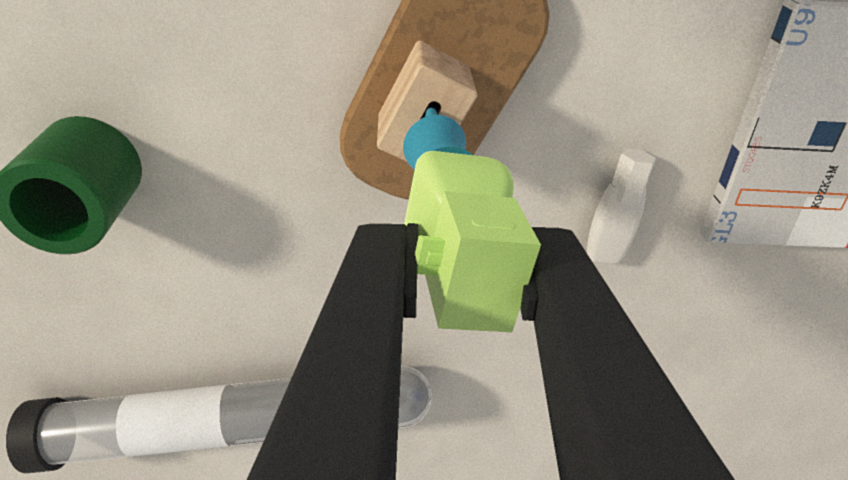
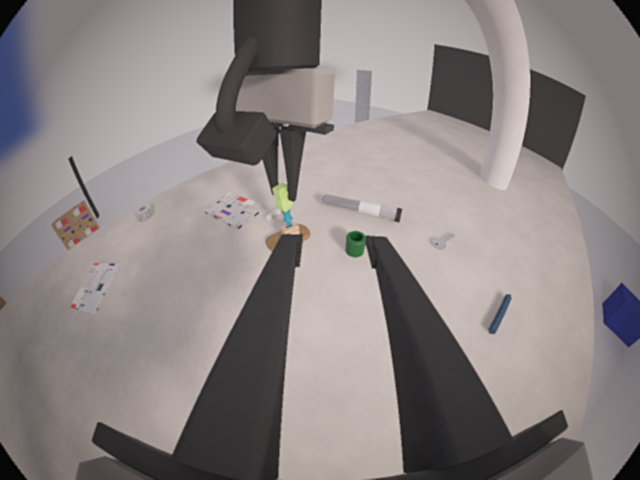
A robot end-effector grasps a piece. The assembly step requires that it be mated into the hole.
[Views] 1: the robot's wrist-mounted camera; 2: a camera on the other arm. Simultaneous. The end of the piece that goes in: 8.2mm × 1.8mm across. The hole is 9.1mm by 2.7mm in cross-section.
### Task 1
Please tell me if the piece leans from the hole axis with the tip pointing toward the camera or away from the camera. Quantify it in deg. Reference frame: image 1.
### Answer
1 degree away
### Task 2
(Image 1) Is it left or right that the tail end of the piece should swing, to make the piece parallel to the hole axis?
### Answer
left
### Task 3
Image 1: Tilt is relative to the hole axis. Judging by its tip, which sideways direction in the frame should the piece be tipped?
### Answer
Right
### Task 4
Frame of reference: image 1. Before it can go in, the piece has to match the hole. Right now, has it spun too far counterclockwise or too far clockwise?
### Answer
counterclockwise
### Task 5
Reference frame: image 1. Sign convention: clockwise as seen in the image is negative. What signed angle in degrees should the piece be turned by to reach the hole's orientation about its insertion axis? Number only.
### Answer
-17
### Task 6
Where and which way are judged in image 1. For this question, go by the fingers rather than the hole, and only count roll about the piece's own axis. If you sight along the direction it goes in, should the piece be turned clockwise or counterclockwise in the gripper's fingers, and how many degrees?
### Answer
Counterclockwise, 9 degrees
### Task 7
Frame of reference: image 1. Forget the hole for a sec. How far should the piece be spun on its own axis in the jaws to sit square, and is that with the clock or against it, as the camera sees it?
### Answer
9 degrees against the clock
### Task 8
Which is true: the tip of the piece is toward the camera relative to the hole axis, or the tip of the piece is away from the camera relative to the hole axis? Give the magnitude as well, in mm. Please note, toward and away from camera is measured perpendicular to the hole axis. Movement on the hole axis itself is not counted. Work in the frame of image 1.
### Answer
0.6 mm away
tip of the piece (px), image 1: (427, 127)
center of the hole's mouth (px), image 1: (426, 121)
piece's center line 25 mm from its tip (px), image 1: (450, 187)
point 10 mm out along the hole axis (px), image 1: (428, 143)
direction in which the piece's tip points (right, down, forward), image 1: [-0.14, -0.53, 0.84]
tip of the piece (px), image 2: (289, 225)
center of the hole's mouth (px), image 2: (289, 226)
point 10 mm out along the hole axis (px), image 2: (288, 219)
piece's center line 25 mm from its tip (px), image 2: (285, 207)
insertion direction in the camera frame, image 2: [0.01, 0.73, 0.68]
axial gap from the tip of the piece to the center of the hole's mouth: 1.4 mm
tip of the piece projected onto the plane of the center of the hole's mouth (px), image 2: (289, 226)
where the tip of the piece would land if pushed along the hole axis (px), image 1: (427, 124)
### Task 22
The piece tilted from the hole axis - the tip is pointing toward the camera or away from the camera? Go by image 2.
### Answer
toward
